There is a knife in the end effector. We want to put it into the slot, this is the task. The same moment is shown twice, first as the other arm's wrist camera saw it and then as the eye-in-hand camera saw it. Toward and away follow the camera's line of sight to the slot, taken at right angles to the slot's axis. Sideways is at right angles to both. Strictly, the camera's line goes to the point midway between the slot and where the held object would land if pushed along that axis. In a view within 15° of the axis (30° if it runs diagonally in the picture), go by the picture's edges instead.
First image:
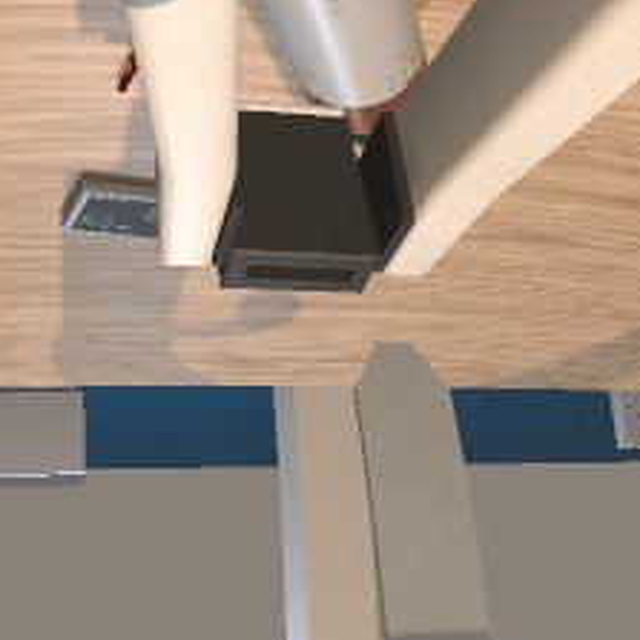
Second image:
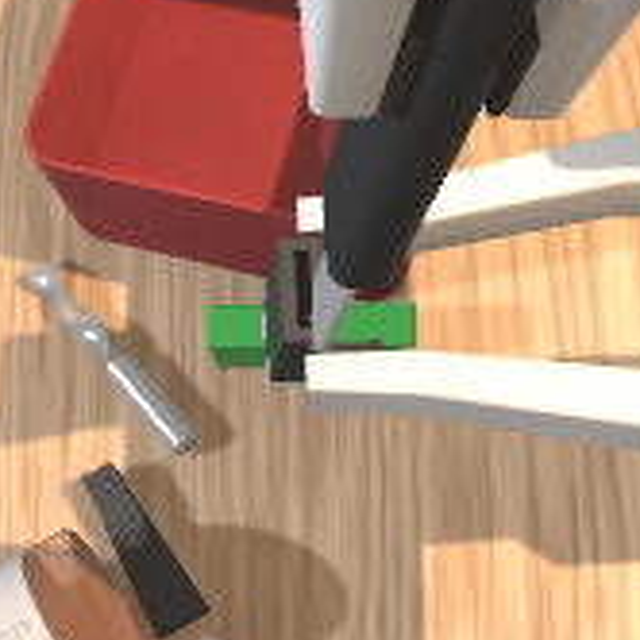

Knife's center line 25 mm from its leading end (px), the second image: [333, 285]
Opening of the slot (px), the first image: [299, 274]
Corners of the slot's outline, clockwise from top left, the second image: [293, 251], [309, 251], [314, 327], [297, 327]
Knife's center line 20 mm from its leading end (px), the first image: [415, 466]
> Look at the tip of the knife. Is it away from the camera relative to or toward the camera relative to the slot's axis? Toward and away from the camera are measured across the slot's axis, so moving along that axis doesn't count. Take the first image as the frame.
Away
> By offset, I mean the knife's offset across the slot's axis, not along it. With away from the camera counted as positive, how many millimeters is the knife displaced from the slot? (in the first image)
5 mm
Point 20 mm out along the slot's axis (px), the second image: [317, 251]
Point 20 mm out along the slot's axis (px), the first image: [317, 390]
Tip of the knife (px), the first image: [393, 342]
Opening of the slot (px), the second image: [303, 288]
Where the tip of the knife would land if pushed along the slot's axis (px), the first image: [380, 279]
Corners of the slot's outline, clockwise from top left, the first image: [247, 265], [355, 270], [349, 282], [244, 278]
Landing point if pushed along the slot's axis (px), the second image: [305, 349]
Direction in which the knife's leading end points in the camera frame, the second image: [0.00, 0.32, 0.95]
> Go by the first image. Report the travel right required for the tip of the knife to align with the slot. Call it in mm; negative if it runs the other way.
-12
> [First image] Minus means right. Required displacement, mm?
12 mm
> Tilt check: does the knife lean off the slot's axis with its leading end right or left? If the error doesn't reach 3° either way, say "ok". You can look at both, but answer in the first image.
ok
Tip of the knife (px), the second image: [313, 331]
